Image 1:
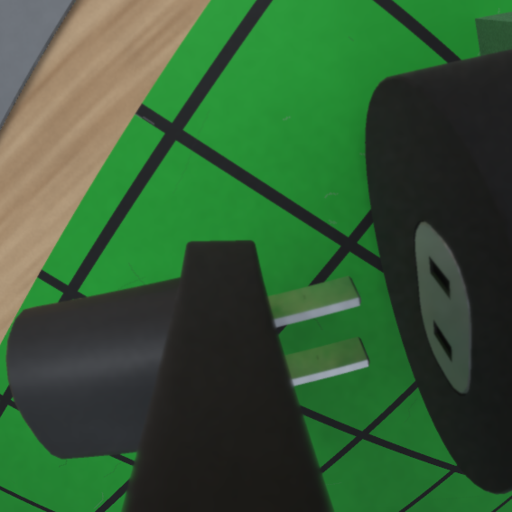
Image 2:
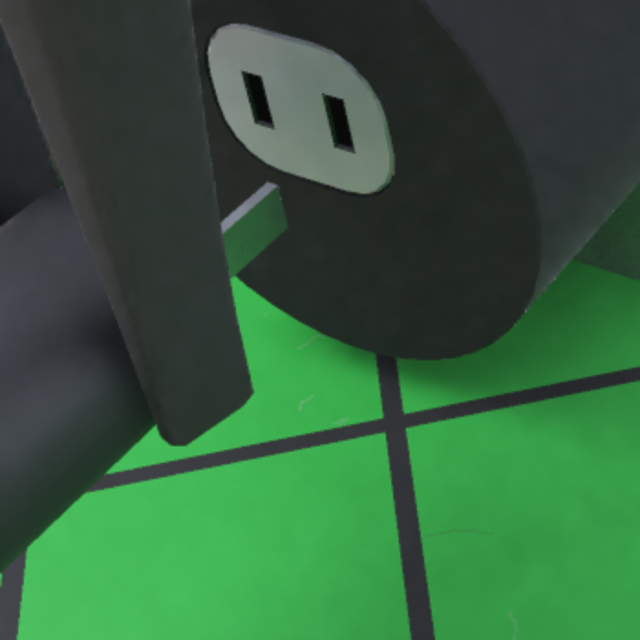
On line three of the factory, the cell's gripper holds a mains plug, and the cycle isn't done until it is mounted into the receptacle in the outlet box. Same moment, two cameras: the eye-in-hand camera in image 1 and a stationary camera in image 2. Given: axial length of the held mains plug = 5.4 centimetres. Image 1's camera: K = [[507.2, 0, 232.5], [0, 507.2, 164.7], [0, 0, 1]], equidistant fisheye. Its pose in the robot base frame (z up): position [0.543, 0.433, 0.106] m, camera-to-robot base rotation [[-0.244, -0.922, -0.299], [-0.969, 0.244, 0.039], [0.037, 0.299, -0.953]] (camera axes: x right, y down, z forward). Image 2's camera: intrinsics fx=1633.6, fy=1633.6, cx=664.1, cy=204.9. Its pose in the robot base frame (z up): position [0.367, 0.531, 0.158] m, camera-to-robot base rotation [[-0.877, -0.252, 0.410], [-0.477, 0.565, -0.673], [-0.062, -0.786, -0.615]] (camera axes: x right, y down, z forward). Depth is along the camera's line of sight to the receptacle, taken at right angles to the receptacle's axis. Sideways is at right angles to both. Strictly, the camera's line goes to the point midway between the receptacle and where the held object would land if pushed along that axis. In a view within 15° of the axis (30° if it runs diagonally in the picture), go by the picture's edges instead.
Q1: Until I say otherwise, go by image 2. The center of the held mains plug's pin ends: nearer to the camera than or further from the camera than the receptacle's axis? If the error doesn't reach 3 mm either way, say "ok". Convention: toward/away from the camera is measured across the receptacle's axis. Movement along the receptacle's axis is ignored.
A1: ok

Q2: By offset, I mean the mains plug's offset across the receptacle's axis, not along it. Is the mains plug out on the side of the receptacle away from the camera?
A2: Yes

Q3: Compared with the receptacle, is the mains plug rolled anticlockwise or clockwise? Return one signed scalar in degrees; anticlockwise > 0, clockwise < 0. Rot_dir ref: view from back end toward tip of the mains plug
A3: -1

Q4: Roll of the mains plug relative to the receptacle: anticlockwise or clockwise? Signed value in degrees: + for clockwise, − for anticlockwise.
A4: +1

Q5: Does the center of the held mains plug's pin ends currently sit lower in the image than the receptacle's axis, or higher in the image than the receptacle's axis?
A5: Lower

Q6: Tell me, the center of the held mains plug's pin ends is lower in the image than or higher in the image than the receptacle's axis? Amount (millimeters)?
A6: 2.4 mm lower

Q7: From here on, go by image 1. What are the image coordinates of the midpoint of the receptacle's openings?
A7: (441, 310)

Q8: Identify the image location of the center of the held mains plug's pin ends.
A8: (361, 321)

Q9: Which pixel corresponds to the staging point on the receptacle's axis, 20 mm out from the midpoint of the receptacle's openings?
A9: (318, 345)

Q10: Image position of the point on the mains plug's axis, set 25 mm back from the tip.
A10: (208, 358)

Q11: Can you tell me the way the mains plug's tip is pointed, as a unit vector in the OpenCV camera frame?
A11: [0.97, -0.24, -0.04]

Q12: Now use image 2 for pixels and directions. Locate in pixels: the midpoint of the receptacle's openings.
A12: (297, 111)

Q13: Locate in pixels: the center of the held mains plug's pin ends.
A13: (238, 189)

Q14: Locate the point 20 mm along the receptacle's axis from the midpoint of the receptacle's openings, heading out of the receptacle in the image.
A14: (188, 203)

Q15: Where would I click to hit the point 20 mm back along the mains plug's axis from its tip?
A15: (121, 289)

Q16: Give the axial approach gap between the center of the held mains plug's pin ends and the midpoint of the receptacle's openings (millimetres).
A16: 12.5

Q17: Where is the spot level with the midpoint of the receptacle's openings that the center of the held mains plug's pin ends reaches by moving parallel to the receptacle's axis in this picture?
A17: (303, 133)

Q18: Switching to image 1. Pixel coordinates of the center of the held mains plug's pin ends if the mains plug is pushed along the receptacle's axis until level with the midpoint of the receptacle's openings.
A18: (433, 299)

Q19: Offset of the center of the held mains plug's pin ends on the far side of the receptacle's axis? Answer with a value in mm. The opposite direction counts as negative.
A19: +2.5

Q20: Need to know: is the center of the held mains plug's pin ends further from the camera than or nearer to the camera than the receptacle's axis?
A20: Further
